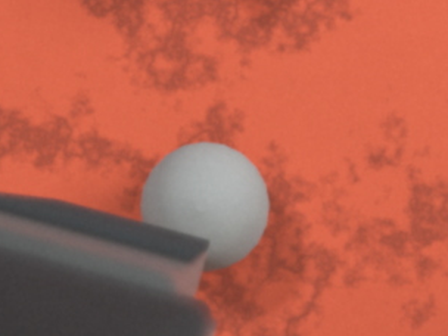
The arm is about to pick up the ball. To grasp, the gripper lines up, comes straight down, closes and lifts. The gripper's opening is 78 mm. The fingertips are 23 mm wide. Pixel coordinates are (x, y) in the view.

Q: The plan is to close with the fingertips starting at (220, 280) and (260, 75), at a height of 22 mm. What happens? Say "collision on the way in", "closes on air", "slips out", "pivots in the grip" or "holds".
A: holds
